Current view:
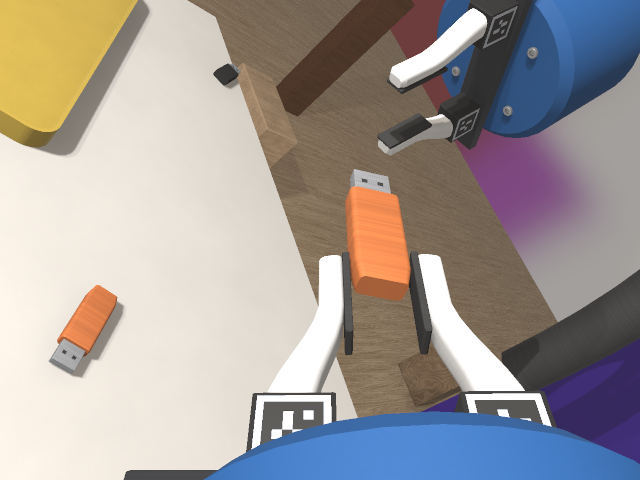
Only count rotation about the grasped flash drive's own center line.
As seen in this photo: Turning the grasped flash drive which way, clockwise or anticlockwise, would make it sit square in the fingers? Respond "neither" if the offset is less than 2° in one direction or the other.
Anticlockwise

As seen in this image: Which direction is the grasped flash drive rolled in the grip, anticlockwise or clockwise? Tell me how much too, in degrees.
Clockwise, 16.0°

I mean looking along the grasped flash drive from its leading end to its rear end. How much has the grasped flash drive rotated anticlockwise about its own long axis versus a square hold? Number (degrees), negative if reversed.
16.0

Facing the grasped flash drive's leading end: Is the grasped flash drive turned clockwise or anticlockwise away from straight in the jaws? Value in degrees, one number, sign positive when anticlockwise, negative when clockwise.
16.0
